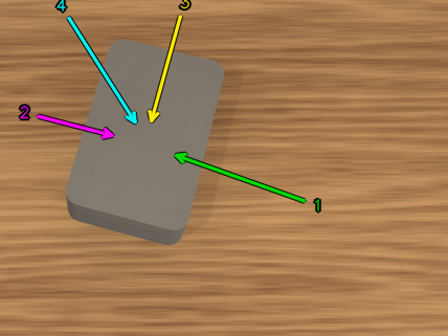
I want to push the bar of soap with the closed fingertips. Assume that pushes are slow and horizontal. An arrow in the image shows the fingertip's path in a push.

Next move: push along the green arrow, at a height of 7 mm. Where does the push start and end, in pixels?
From (304, 200) to (176, 155)

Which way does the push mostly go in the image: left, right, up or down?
left

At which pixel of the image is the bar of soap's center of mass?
(145, 140)

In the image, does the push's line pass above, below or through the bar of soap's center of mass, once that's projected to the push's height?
Through it

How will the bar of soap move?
It slides along with almost no turn.
